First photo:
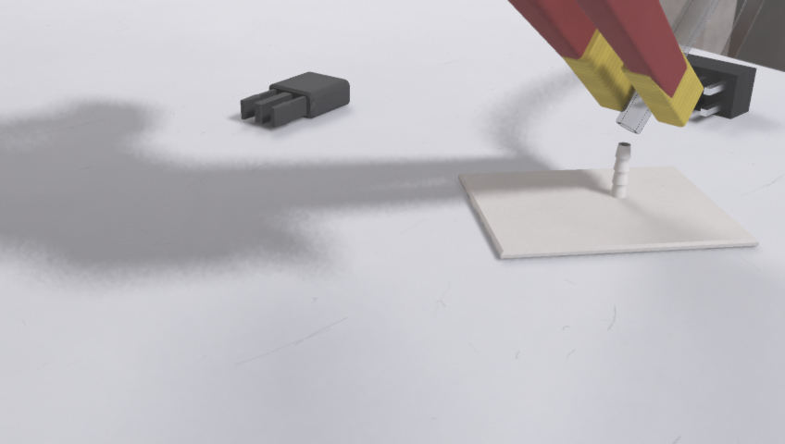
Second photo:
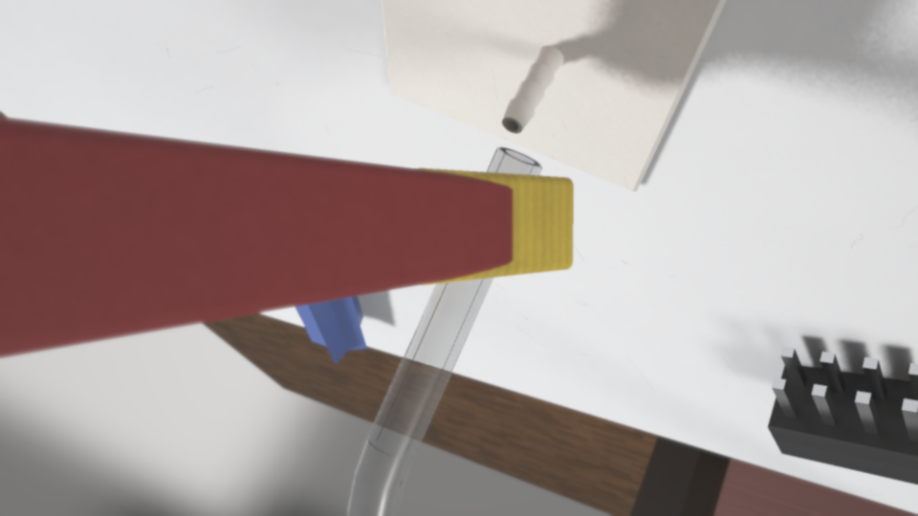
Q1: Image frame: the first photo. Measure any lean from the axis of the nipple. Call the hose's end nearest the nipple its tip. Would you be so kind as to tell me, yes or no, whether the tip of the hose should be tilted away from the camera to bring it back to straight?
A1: Yes
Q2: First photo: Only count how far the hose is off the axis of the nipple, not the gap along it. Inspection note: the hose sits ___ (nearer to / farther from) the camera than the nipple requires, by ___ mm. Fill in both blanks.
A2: Farther from, 4 mm
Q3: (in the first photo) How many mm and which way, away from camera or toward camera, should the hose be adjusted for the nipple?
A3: 4 mm toward the camera.
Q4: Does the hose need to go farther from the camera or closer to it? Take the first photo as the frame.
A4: Closer to the camera, by 4 mm.
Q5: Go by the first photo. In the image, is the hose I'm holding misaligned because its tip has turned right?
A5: No
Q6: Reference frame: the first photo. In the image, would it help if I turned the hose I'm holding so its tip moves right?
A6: Yes
